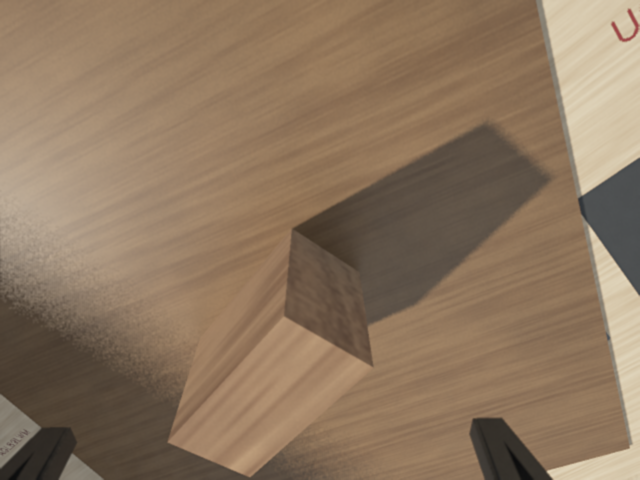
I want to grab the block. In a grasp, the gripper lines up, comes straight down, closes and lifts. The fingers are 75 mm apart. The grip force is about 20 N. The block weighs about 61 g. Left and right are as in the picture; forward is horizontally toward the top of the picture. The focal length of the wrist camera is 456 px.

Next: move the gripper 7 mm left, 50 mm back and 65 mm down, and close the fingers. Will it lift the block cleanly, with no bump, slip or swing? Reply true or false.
true

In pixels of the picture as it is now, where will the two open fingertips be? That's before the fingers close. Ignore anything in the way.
[173, 368] and [376, 364]

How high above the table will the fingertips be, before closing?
22 mm
